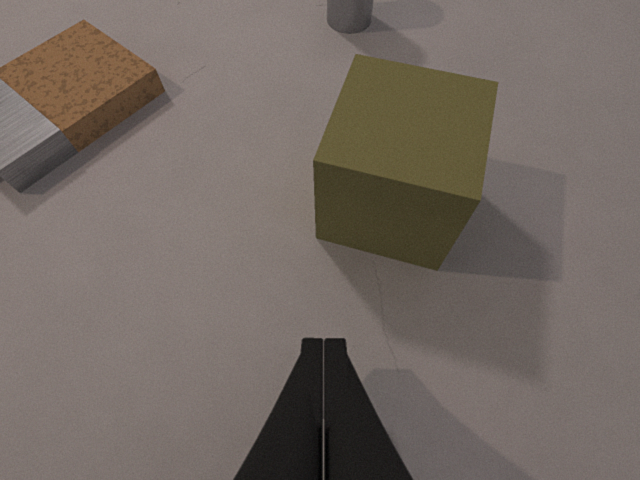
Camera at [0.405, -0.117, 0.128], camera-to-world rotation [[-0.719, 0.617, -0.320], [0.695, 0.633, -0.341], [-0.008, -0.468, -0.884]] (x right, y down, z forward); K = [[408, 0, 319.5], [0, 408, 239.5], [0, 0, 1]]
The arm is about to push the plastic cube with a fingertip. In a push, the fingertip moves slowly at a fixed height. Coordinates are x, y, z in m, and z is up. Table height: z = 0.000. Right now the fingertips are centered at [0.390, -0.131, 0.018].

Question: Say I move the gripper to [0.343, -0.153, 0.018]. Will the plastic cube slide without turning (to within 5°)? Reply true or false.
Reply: true

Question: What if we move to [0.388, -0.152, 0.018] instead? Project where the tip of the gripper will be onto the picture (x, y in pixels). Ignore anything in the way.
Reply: [278, 307]

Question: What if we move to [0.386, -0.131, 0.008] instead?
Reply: [334, 363]

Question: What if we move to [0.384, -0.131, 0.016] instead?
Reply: [340, 352]
